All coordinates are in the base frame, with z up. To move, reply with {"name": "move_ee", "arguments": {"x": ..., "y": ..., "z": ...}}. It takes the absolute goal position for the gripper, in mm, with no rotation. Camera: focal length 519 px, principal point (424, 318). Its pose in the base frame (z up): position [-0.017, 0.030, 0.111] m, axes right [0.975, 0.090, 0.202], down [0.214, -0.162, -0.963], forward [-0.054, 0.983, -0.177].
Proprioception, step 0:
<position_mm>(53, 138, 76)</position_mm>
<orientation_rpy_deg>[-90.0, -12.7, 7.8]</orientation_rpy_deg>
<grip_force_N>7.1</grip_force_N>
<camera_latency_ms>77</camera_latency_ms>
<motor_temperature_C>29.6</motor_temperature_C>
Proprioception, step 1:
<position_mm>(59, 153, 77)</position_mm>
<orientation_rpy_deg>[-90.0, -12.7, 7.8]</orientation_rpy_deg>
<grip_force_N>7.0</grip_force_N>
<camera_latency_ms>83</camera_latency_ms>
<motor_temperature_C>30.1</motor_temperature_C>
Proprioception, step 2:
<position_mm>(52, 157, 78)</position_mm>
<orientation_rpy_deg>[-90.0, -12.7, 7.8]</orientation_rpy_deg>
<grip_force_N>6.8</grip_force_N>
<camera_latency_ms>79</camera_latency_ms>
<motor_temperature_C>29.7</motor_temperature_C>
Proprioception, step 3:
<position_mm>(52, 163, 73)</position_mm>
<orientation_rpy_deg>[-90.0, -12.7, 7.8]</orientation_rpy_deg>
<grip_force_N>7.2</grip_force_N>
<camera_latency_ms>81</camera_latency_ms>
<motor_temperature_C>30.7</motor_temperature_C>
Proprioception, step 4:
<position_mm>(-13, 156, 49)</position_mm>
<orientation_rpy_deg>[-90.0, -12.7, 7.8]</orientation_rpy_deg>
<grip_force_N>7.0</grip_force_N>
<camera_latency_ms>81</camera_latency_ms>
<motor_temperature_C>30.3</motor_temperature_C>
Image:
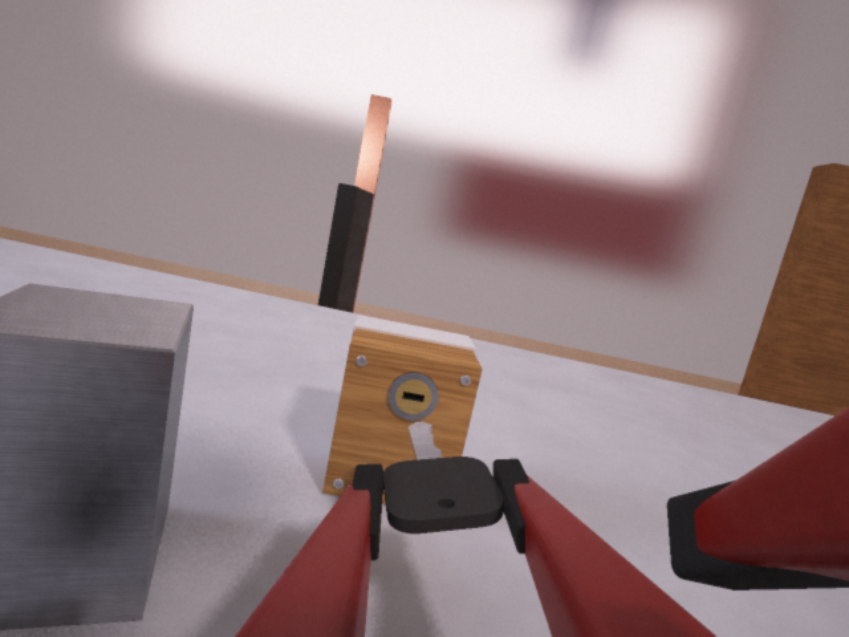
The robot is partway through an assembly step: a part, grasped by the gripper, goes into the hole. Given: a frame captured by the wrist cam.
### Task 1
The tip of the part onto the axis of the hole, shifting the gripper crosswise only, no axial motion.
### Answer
{"name": "move_ee", "arguments": {"x": -14, "y": 156, "z": 47}}
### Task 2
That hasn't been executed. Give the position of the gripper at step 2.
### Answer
(52, 157, 78)
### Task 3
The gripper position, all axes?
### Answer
(-13, 156, 49)
